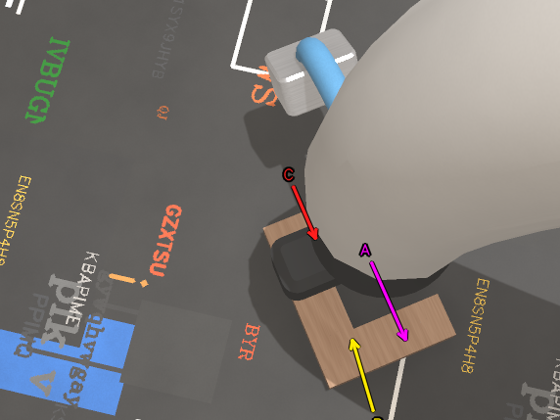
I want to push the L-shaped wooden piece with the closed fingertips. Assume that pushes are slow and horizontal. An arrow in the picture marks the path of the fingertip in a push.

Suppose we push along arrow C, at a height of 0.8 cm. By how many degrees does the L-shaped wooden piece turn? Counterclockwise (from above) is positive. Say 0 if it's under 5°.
0
